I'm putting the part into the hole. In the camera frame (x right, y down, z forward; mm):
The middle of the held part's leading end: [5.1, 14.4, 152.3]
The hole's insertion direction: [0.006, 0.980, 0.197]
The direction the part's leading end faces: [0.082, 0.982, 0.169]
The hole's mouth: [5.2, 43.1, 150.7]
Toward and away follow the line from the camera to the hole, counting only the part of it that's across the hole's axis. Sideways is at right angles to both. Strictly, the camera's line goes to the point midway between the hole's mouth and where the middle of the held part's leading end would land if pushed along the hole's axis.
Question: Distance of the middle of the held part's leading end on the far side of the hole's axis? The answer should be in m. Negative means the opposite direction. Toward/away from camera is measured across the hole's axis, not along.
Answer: 0.0072

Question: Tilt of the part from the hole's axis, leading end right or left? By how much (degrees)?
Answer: right, 4.4 degrees

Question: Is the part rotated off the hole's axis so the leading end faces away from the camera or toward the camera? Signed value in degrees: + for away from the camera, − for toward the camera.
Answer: -1.4
